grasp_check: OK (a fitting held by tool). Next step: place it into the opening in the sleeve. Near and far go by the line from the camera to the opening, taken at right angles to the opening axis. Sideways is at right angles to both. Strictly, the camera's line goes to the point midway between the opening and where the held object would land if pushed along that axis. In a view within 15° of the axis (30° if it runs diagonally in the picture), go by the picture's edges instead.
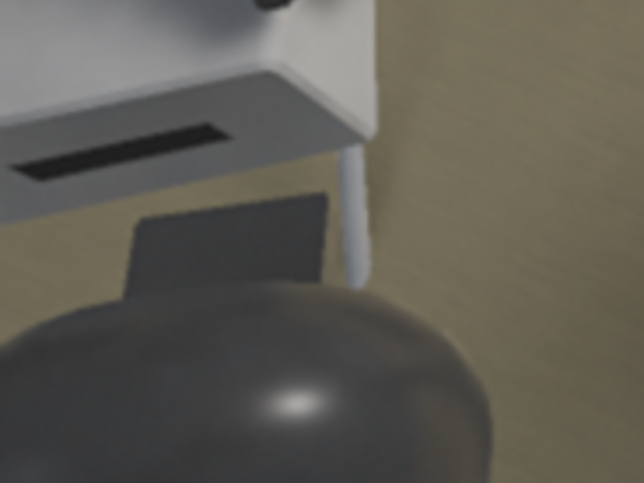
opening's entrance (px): (123, 152)
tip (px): (240, 213)
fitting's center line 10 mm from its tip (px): (217, 400)
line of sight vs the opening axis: 71°
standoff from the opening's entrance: 5 mm
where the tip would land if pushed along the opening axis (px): (243, 125)
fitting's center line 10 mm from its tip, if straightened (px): (234, 403)
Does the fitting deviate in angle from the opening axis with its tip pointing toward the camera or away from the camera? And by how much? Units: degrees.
6° away
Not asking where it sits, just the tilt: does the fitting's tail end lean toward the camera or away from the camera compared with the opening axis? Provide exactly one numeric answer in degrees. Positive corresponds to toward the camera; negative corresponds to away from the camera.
6
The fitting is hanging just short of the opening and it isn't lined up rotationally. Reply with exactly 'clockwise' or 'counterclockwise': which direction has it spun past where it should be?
clockwise
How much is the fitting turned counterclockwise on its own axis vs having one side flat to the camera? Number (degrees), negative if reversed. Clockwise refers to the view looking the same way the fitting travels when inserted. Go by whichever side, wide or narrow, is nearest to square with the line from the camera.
17
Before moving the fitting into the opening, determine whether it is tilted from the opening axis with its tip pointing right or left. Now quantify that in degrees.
5° right
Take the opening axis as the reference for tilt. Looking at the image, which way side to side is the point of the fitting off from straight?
Right
